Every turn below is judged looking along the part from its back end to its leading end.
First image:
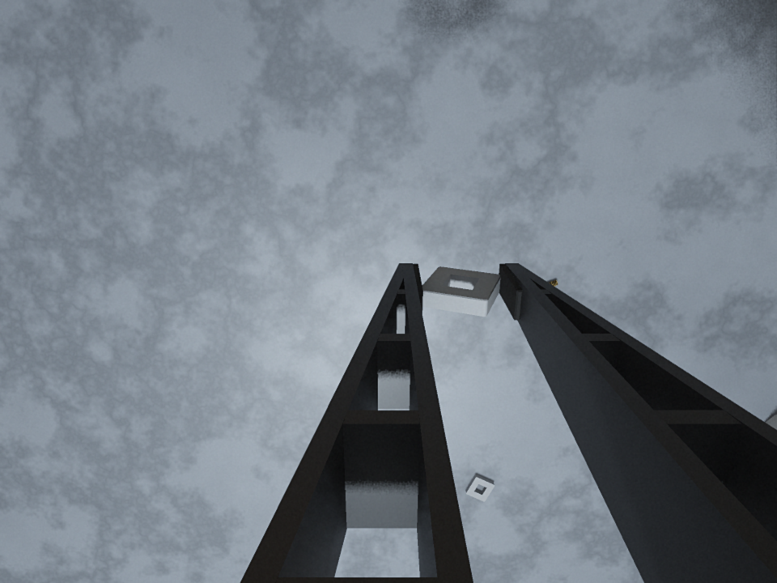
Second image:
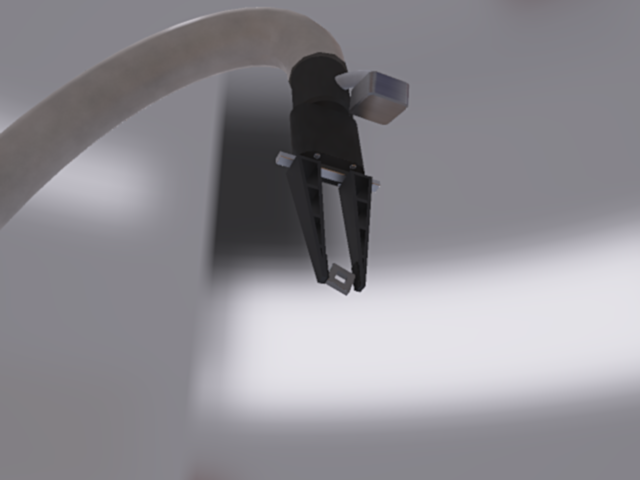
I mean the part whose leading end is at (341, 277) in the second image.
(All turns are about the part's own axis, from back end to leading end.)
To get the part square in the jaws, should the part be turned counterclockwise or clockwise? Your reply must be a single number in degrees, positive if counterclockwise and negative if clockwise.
-23
